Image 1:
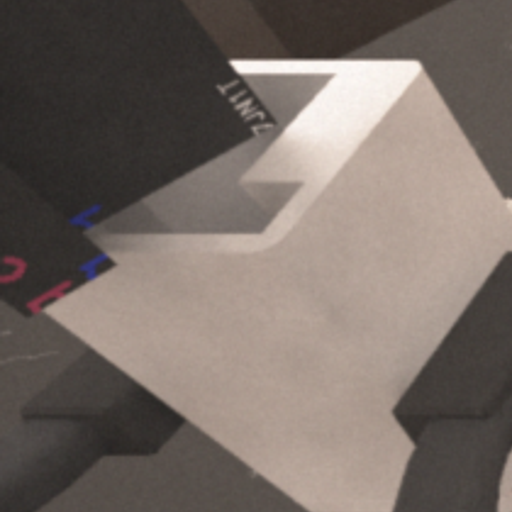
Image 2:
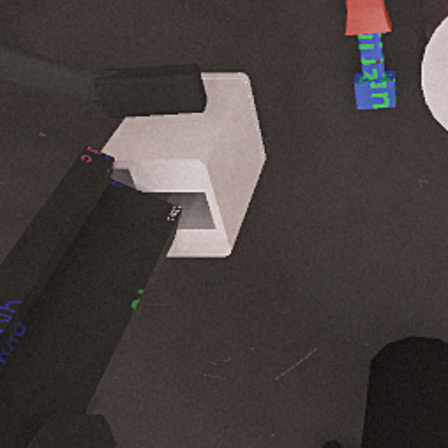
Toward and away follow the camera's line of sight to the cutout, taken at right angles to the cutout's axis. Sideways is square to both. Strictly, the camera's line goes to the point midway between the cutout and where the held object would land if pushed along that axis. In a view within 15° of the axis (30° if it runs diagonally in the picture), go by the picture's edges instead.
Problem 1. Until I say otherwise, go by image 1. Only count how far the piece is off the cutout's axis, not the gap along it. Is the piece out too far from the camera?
No

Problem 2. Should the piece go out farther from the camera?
Yes

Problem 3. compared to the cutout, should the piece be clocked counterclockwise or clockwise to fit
counterclockwise

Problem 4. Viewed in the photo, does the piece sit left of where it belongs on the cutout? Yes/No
Yes

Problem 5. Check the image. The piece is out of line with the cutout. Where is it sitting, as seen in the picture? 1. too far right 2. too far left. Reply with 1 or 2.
2

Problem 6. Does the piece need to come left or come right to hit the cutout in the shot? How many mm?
Right, 7.0 mm

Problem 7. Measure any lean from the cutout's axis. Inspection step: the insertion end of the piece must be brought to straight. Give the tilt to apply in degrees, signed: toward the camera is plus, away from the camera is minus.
2°
